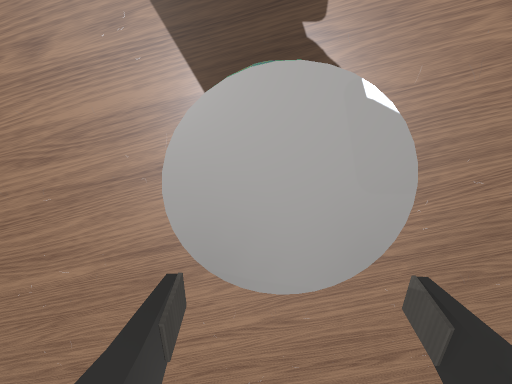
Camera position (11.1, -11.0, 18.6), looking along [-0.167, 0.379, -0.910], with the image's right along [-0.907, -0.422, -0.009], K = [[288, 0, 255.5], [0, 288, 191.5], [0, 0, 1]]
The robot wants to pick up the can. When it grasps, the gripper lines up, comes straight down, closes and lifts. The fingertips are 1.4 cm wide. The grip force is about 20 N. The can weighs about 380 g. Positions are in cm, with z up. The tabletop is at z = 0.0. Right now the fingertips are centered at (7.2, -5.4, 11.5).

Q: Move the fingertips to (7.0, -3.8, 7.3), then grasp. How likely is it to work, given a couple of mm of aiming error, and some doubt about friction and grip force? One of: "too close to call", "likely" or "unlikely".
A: unlikely

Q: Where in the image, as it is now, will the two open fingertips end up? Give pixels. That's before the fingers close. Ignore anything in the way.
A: (198, 250) and (348, 251)

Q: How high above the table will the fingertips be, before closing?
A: 7.3 cm
